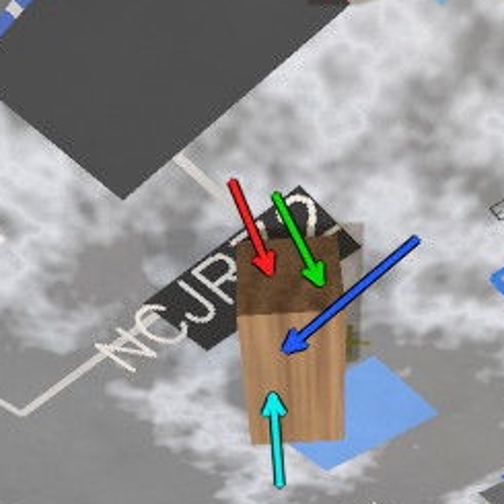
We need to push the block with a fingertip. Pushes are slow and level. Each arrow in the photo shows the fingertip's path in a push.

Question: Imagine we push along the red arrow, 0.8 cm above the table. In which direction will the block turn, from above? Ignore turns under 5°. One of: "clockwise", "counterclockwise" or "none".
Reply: none
